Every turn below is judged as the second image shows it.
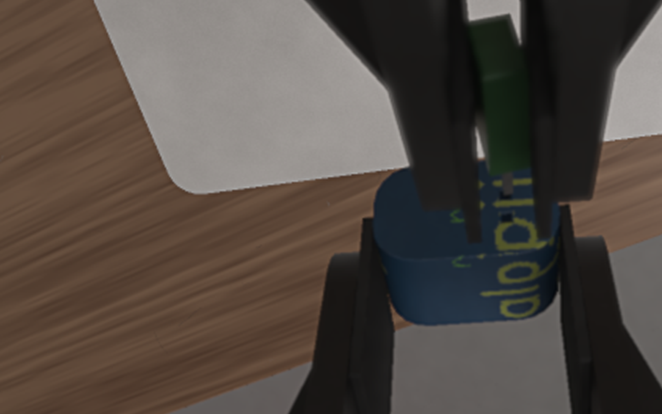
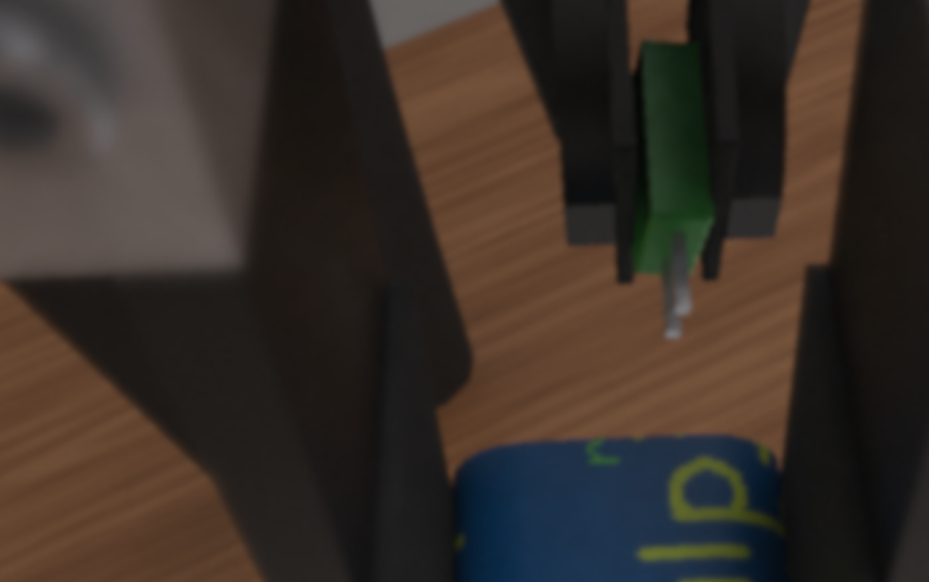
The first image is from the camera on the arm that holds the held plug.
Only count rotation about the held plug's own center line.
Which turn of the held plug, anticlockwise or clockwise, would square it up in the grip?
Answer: Anticlockwise

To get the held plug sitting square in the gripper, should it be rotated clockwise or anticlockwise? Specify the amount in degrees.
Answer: Anticlockwise, 9.7 degrees
